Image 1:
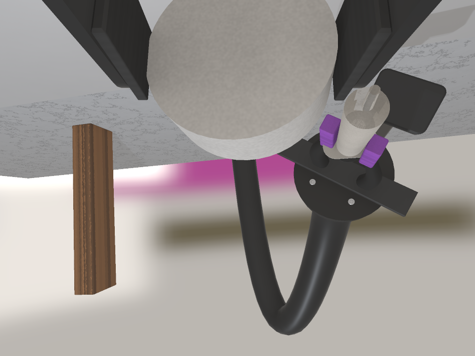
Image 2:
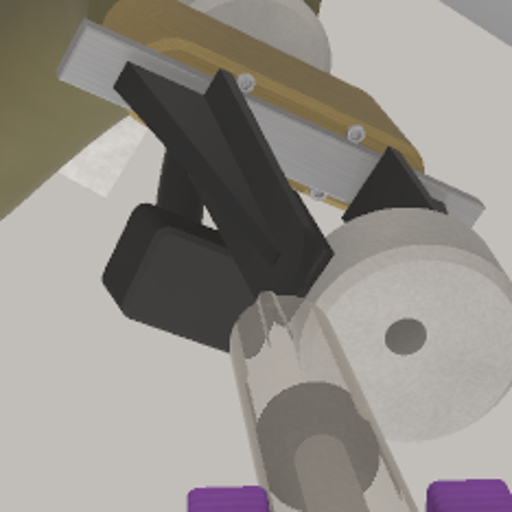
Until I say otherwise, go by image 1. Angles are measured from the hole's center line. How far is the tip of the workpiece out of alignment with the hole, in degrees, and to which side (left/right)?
3 degrees, left
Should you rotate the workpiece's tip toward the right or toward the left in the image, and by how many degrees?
Toward the right, 3°
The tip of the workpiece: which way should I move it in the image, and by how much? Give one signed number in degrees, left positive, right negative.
-3°
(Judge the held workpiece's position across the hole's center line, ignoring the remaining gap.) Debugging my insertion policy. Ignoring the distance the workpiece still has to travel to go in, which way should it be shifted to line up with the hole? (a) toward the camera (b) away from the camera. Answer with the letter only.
a
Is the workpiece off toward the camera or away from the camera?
away from the camera
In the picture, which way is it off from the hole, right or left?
right
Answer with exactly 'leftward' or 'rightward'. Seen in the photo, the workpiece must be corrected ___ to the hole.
leftward
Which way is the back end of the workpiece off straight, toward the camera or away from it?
Away from the camera, by 9°.
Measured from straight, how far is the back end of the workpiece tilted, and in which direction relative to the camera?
9°, away from the camera
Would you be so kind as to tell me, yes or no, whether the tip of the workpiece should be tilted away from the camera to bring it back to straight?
Yes
